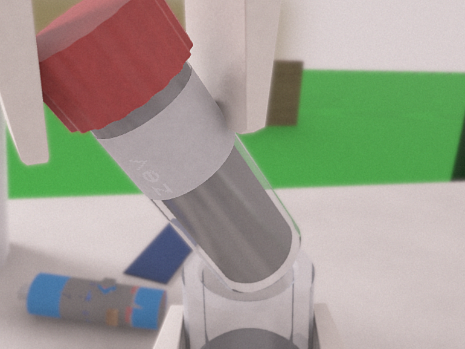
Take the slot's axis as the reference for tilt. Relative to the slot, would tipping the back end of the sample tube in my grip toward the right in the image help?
Yes
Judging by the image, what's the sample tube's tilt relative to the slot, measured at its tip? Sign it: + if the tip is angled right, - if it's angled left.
27°
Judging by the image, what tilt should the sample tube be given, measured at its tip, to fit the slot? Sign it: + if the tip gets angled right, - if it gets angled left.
-27°
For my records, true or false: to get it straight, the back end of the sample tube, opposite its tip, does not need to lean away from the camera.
False
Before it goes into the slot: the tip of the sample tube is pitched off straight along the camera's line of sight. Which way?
Away from the lens
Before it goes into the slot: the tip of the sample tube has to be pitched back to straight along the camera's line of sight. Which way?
Toward the lens
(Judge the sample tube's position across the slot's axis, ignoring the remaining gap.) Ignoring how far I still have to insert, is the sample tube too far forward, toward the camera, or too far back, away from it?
It's too far forward.
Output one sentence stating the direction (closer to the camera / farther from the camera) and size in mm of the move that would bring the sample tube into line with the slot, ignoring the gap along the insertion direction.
Move it 6.0 mm farther from the camera.
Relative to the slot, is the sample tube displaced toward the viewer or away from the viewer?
Toward the viewer
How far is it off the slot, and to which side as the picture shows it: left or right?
2.1 mm to the right
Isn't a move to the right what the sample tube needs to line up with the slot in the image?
No
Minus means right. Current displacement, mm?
-2.1 mm
